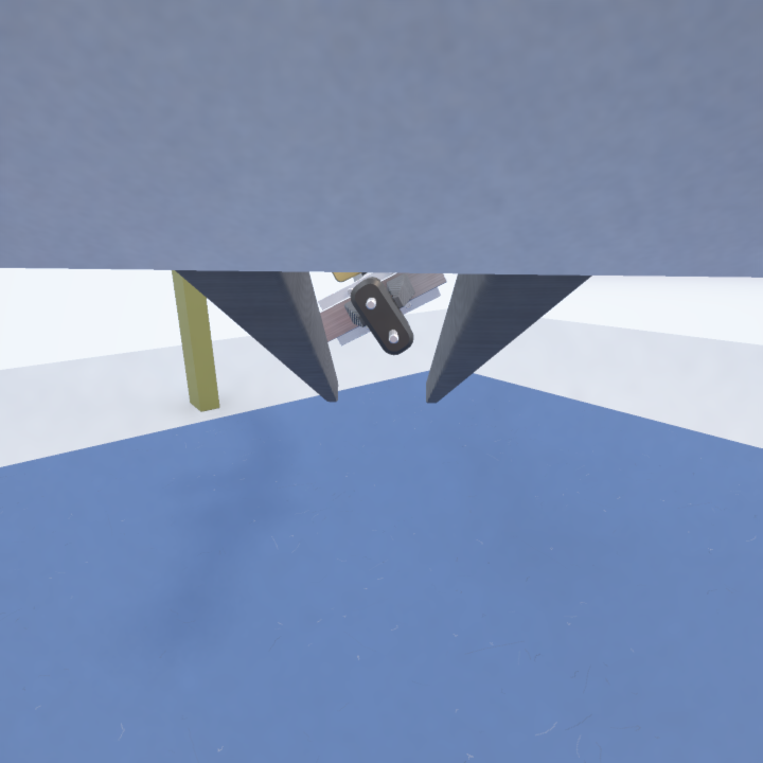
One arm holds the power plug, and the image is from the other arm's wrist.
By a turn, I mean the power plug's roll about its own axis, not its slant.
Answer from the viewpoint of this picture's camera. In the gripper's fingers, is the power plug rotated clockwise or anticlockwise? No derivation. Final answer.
Anticlockwise
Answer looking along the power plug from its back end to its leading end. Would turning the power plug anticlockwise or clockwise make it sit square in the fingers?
Anticlockwise
